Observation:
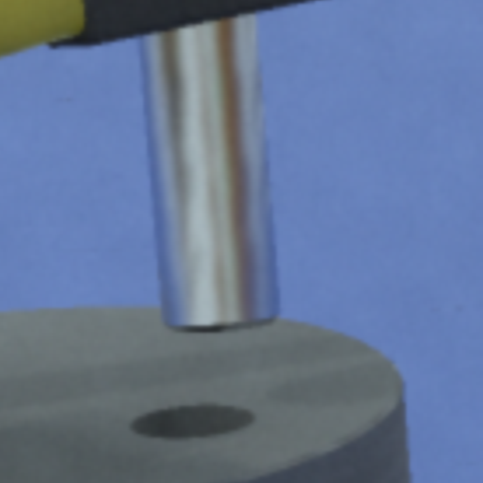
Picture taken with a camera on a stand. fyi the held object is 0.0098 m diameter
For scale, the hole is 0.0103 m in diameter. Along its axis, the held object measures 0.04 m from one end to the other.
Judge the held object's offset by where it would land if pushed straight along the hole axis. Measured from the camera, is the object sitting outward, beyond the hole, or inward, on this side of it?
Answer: Outward
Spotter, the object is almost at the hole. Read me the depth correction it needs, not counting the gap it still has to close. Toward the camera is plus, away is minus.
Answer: +2.2 mm
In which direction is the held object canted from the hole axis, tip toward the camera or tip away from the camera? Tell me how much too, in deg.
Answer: toward, 8 degrees
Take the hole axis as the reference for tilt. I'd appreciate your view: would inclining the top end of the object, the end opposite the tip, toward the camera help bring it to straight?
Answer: Yes
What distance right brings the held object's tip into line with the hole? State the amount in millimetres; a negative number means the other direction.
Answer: -3.1
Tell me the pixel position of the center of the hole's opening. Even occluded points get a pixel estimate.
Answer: (192, 421)
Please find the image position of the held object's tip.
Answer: (222, 325)
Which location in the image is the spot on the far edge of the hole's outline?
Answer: (191, 405)
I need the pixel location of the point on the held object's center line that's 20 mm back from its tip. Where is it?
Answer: (202, 87)
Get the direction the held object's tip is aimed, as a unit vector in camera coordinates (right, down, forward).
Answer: [0.10, 0.99, 0.09]
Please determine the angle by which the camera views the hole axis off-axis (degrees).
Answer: 75 degrees
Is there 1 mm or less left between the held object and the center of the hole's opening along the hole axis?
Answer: no
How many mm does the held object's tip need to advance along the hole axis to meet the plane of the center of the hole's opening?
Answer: 7.4 mm
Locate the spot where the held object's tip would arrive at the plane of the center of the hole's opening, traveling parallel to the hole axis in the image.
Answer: (229, 411)
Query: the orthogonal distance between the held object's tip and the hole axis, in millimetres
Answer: 3.8 mm
